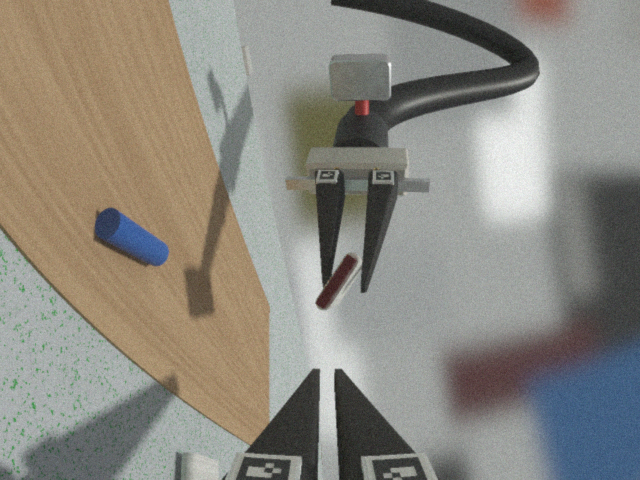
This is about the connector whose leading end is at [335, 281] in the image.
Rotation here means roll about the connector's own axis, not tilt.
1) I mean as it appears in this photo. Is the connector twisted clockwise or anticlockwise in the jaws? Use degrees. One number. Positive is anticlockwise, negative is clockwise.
-31
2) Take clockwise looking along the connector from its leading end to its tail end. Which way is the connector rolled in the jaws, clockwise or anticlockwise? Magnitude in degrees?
clockwise, 31°
